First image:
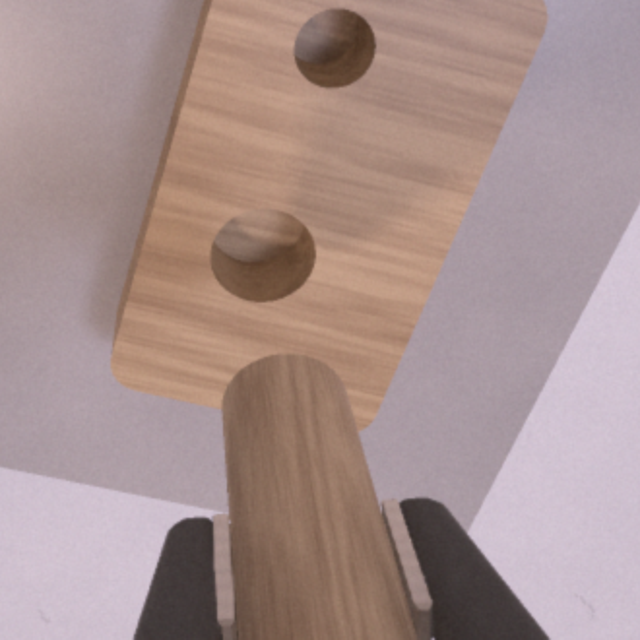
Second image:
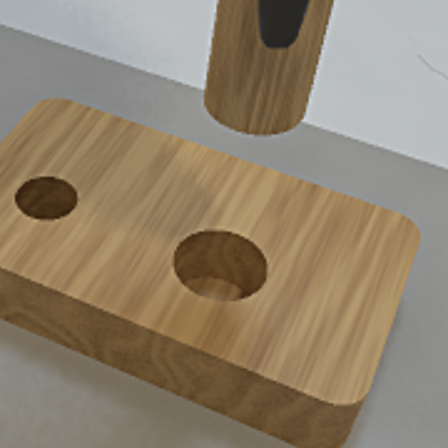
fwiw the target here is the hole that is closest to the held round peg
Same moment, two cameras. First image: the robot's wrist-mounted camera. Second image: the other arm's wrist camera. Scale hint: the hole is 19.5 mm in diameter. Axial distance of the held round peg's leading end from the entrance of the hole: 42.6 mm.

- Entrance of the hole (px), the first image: [263, 256]
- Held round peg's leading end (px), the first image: [284, 406]
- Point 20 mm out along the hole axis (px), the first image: [274, 315]
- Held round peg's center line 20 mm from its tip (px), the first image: [304, 516]
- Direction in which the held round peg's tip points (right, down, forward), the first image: [-0.01, -0.39, 0.92]
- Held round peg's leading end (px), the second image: [254, 102]
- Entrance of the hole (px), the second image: [220, 264]
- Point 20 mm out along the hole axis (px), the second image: [234, 194]
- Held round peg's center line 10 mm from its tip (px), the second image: [264, 53]
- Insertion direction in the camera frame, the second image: [-0.04, 0.69, 0.72]
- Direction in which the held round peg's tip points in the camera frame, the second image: [-0.04, 0.70, 0.72]
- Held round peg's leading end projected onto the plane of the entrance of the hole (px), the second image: [221, 267]
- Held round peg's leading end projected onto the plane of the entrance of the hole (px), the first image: [258, 258]
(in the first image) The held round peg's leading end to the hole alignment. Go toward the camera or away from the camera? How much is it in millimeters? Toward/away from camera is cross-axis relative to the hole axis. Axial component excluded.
Toward, 0.1 mm
